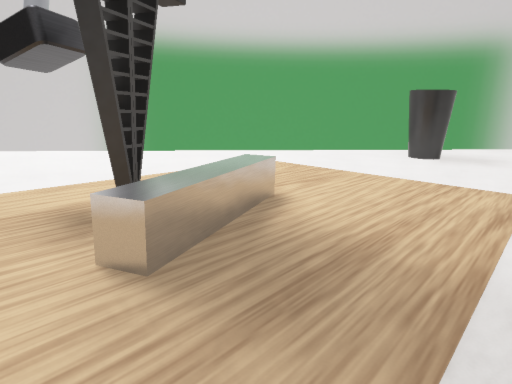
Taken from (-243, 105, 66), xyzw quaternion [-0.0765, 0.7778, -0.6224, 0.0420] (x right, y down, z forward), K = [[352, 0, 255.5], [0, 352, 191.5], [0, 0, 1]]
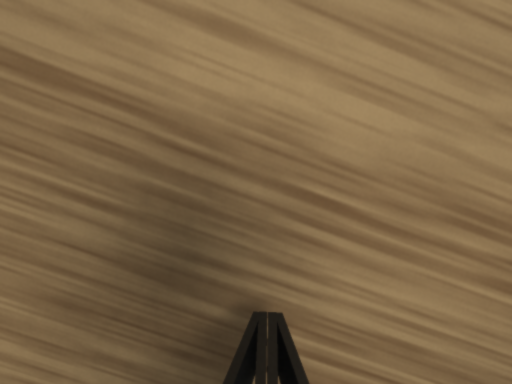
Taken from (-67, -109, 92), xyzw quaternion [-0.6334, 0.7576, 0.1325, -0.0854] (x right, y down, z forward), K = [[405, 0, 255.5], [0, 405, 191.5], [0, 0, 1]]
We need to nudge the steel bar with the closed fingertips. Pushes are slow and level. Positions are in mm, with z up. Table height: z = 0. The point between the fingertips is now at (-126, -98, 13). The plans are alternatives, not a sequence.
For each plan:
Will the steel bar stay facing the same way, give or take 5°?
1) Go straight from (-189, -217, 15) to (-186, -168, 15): Yes.
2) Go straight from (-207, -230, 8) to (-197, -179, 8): Yes.
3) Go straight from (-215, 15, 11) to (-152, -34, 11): No.
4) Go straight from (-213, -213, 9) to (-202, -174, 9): Yes.
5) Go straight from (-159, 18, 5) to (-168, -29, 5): Yes.
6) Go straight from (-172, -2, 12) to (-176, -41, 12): Yes.
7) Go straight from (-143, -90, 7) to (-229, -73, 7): No.
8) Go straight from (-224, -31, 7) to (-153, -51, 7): No.
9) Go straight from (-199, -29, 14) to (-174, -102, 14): No.
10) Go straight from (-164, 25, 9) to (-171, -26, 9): Yes.
